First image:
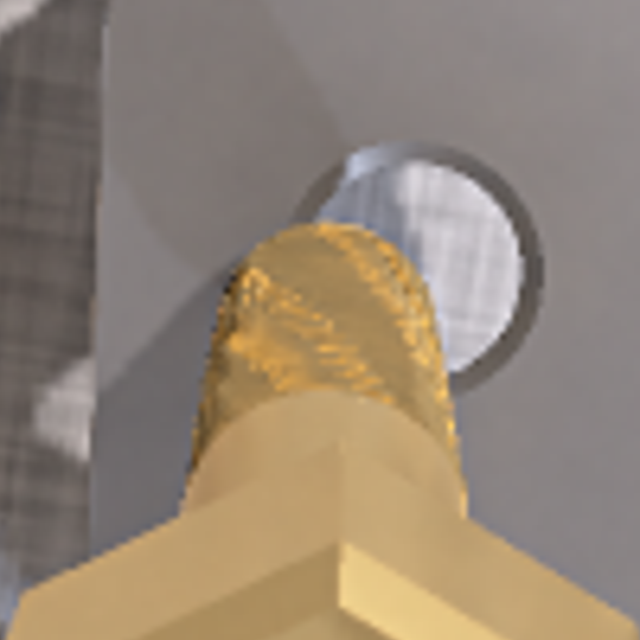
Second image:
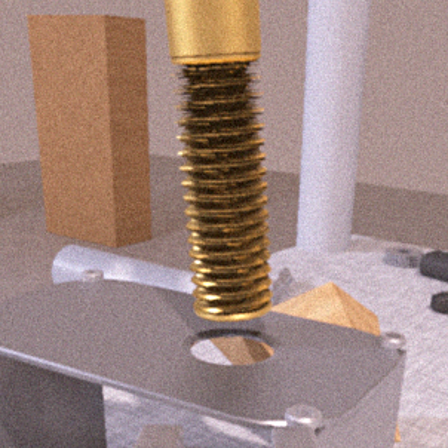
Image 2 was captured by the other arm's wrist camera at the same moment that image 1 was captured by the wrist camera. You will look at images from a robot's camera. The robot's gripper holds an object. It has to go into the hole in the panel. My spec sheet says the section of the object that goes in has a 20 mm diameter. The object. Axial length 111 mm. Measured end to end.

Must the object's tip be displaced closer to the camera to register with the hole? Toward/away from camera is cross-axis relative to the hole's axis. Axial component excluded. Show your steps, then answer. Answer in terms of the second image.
Tip at [233, 309], hole at [232, 345]
Gap along the axis ≈ 6.2 mm
Pushed straight in, it lands at [233, 333]
Its miss has a component of 12.2 px farther from the camera
Scale that way ≈ 1.45 px/mm
Offset = 12.2 / 1.45 = 8.4 mm
Answer: Yes

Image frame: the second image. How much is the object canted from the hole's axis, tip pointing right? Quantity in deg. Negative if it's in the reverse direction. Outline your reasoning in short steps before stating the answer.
Tip at [233, 309]
50 mm back along its center line: [217, 87]
If it were straight, that would be at [238, 87]
The difference has a component of 21.1 px left
At about 4.65 px/mm, that's 21.1 / 4.65 = 4.5 mm
Its back end leans asin(4.5 / 50) = 5° that way, so its tip points right
Answer: 5
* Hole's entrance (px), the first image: [411, 274]
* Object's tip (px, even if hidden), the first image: [326, 326]
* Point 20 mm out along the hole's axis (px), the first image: [408, 309]
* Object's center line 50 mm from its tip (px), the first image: [325, 502]
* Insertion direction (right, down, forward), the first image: [0.01, -0.26, 0.97]
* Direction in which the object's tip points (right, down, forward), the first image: [-0.04, -0.33, 0.94]
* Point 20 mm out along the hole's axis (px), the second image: [234, 263]
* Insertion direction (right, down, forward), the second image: [-0.04, 0.90, 0.44]
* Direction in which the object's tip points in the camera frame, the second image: [0.05, 0.89, 0.44]
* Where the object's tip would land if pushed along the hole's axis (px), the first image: [330, 315]

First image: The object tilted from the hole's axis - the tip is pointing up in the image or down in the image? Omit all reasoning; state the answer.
Up

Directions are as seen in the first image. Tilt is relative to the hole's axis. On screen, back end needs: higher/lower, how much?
Higher, 5°

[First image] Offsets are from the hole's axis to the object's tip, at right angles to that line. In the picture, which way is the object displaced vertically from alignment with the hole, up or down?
Down
